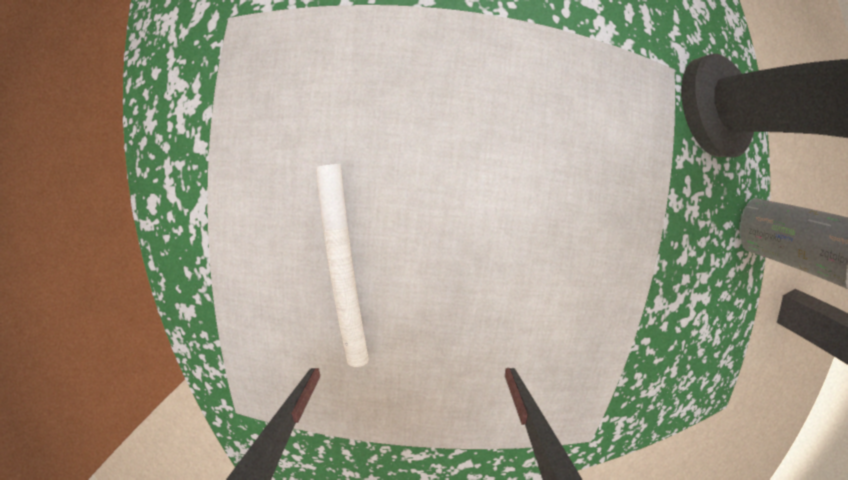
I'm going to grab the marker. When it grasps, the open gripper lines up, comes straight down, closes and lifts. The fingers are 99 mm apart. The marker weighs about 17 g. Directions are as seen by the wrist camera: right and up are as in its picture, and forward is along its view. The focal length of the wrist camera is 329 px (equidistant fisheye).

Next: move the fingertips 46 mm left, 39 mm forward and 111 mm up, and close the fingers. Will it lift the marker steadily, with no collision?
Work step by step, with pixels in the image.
Open fingertips: (271, 180) and (419, 173)
Their height above the table: 7 mm
Way in: clear.
The fingers overlap it by 9 mm from their tips.
Width at the pads: 15 mm
Once gripped, the pads press on it head-on.
Weight: about 17 g
Center of mass: (341, 271), 62 mm horizontally from the middle of where it's gripped
The pads can hold that.
Answer: Yes.

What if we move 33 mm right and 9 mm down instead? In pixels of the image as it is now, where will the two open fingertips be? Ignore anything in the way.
(380, 389) and (559, 380)
